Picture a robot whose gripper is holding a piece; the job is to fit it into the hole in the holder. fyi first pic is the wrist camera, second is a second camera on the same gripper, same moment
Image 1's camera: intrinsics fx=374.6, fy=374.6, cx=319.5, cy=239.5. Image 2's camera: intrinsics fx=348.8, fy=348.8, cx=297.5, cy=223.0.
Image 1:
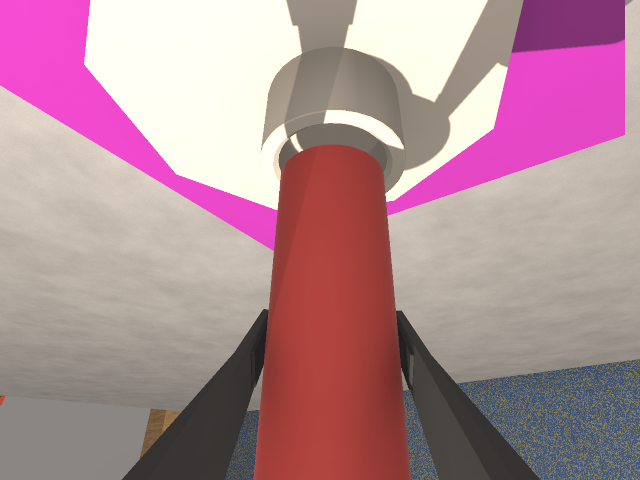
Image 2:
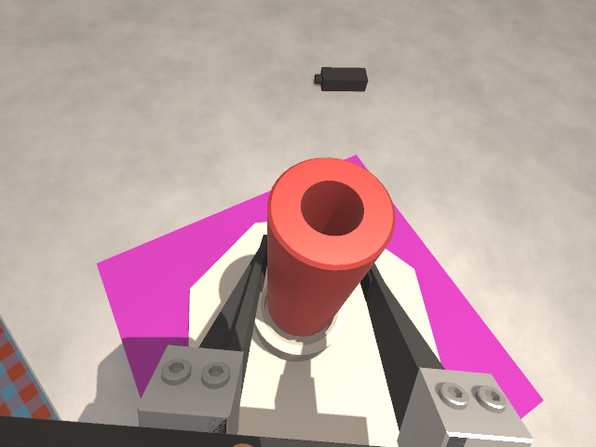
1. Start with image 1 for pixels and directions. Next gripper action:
It's lined up and straight, so push it straight in.
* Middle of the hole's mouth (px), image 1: [332, 168]
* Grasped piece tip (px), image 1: [332, 181]
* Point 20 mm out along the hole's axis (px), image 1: [332, 210]
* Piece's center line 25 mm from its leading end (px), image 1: [331, 237]
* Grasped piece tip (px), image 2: [301, 301]
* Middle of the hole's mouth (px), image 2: [300, 304]
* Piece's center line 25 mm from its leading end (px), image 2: [305, 288]
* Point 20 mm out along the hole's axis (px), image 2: [303, 294]
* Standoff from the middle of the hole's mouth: 6.6 mm
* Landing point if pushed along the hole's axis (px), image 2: [300, 304]
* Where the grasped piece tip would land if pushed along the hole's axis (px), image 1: [332, 168]
